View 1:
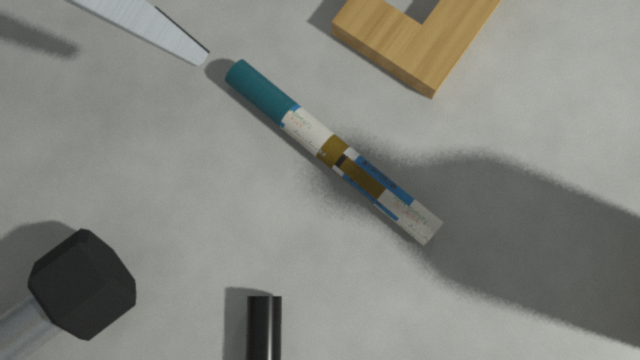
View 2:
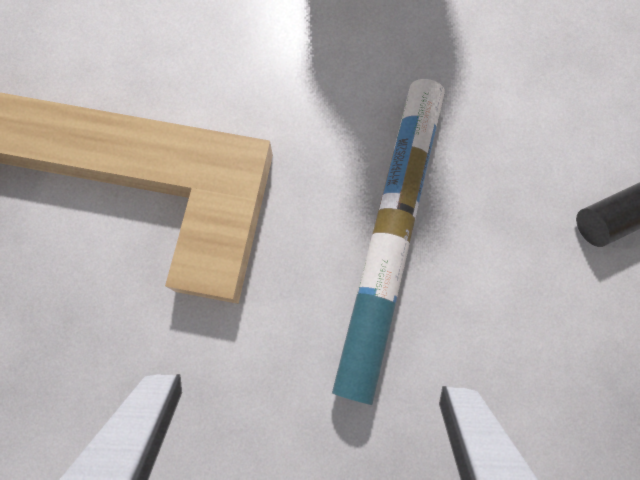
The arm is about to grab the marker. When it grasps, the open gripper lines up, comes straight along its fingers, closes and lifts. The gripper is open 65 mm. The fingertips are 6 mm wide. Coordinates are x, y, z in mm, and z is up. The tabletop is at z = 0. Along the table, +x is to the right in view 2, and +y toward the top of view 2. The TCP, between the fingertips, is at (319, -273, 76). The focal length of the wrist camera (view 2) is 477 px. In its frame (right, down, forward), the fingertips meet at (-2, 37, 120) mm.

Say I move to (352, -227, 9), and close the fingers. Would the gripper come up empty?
No.

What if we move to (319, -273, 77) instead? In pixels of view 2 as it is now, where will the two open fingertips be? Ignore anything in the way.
(180, 383) and (441, 394)

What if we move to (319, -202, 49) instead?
(219, 166) and (408, 174)

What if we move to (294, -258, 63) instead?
(112, 329) and (340, 339)

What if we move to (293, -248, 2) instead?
(171, 316) and (328, 323)
